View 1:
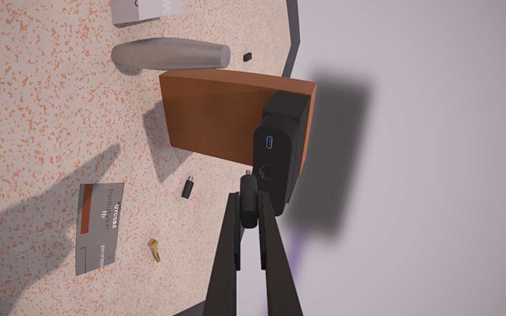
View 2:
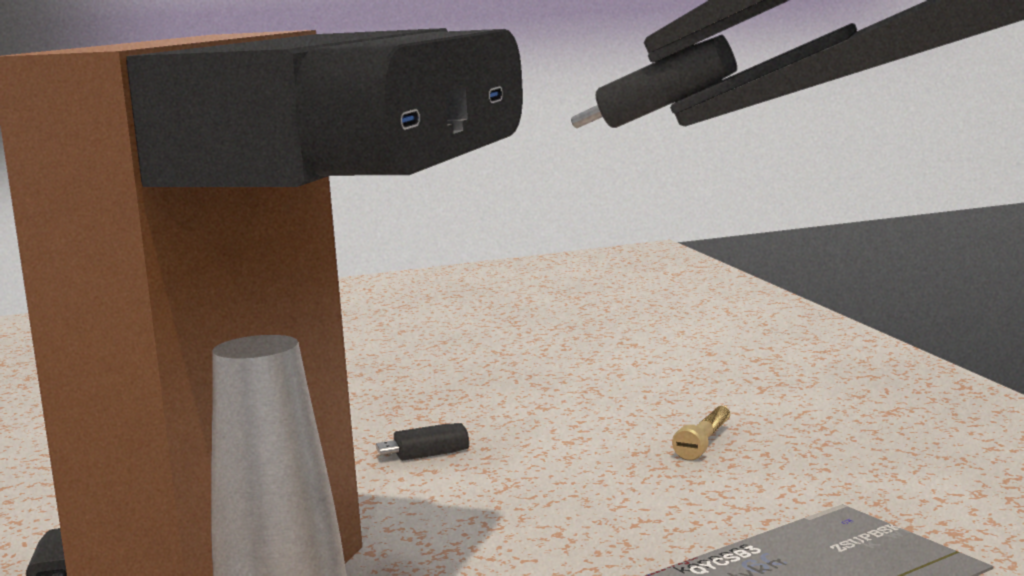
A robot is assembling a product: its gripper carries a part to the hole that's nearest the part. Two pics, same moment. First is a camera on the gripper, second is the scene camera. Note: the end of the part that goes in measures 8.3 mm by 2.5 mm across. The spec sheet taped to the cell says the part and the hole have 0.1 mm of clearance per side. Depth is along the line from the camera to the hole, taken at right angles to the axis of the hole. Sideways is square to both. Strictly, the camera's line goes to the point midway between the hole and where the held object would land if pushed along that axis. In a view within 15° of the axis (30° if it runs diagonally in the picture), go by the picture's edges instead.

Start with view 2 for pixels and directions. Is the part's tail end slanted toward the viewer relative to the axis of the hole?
yes
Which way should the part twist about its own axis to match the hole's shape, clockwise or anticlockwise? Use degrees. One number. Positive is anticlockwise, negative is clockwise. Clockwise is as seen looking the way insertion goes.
-2
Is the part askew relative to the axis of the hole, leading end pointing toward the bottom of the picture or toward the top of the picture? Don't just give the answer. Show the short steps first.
Leading end at (578, 120)
30 mm back along its center line: (718, 57)
If it were straight, that would be at (732, 117)
The difference has a component of 60.0 px toward the top of the picture
At about 5.45 px/mm, that's 60.0 / 5.45 = 11.0 mm
Its tail end leans asin(11.0 / 30) = 22° that way, so its leading end points toward the bottom of the picture
=> down
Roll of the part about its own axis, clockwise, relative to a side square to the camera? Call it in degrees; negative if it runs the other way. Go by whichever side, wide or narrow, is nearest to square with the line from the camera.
-1
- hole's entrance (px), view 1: (269, 142)
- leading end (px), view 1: (248, 175)
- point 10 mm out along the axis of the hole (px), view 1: (264, 150)
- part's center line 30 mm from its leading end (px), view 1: (249, 217)
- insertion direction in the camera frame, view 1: [0.34, -0.56, 0.75]
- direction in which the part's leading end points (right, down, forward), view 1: [-0.03, -0.58, 0.82]
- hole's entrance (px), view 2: (410, 119)
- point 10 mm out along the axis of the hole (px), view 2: (455, 118)
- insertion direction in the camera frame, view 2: [-0.94, -0.02, 0.33]
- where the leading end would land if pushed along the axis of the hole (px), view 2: (410, 124)
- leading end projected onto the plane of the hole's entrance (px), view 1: (267, 141)
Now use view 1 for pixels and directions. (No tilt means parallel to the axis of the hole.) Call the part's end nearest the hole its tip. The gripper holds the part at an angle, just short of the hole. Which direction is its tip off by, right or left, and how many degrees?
Left, 20 degrees
